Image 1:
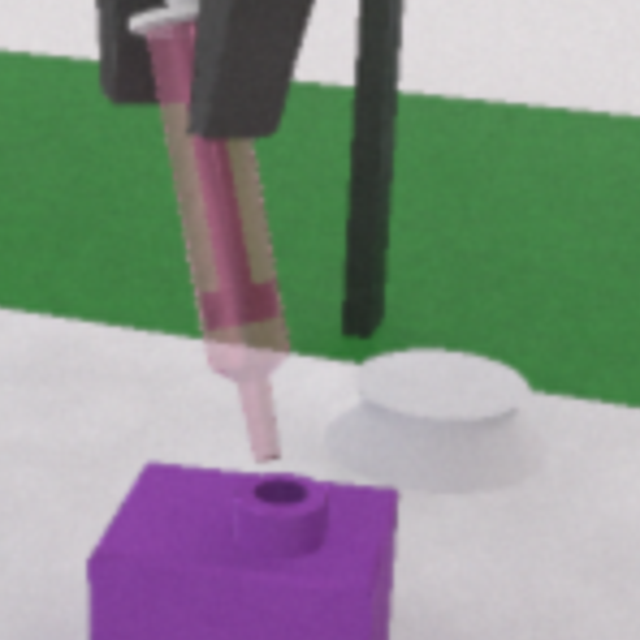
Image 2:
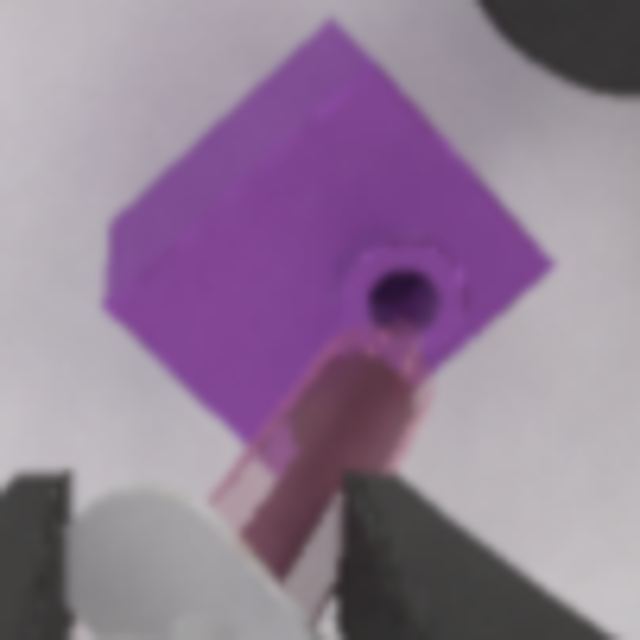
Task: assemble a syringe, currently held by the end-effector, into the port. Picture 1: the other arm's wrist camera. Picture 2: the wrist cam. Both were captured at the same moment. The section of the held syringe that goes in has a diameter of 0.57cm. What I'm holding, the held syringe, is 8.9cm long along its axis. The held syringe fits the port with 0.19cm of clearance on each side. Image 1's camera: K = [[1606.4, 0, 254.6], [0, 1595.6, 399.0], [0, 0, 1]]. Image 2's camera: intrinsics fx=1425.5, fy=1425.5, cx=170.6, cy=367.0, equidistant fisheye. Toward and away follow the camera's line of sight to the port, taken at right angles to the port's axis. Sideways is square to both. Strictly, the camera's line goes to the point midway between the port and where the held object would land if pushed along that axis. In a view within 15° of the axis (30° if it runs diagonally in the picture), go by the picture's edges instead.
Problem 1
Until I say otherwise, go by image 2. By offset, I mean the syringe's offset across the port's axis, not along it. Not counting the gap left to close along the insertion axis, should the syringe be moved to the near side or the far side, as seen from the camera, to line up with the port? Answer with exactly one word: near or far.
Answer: near
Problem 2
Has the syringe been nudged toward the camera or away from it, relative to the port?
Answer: Away from it
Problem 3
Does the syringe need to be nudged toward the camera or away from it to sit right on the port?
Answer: Toward it
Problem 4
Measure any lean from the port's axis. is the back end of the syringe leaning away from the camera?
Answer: no
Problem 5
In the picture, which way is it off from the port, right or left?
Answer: left
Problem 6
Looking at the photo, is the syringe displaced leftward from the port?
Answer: Yes
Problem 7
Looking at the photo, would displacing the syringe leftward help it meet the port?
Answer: No
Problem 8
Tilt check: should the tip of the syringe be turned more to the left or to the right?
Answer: left
